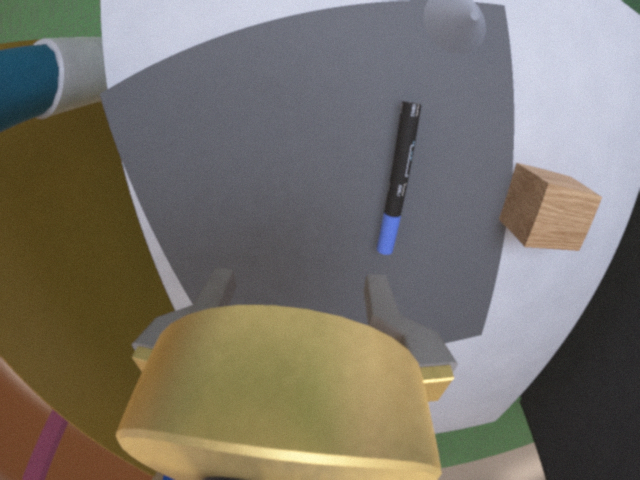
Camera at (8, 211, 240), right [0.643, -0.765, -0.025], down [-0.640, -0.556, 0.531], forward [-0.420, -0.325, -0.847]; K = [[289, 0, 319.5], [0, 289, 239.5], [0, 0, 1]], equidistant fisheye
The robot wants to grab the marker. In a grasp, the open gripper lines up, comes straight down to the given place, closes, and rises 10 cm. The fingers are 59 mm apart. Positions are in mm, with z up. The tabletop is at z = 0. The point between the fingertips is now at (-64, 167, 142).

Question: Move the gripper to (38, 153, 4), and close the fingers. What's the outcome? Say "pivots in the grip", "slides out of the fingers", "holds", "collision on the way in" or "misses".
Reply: holds

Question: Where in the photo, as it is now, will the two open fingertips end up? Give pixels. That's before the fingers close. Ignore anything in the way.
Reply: (371, 96) and (441, 105)

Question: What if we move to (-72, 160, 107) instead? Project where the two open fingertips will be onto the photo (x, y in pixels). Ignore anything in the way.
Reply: (253, 253) and (356, 257)

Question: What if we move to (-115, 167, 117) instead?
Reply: (207, 299) and (300, 305)

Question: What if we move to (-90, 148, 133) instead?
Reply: (245, 312) and (353, 317)

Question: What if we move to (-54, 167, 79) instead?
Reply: (270, 204) and (365, 207)
